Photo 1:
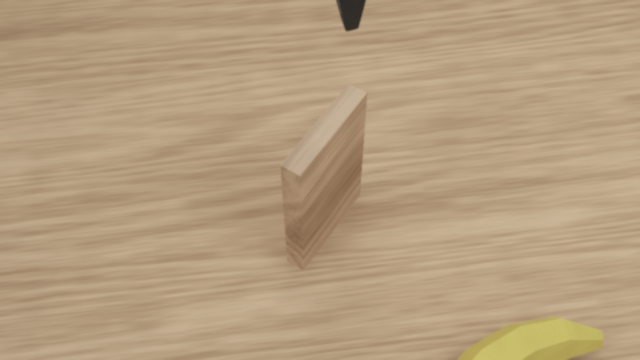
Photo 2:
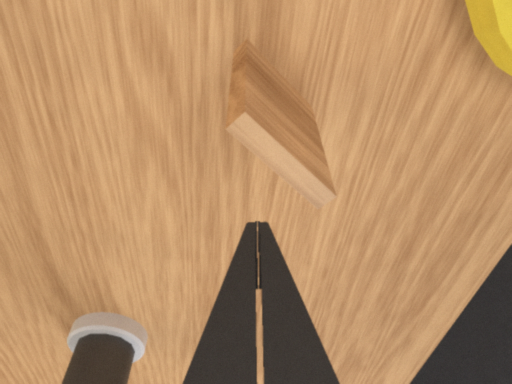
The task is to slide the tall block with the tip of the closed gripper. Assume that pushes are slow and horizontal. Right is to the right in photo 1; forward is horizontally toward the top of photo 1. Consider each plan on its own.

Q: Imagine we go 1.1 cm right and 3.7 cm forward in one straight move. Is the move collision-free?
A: Yes.

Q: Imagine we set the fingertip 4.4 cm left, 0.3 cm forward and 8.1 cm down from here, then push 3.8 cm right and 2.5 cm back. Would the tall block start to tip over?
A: Yes.

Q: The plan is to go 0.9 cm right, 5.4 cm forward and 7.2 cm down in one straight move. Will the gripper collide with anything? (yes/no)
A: no
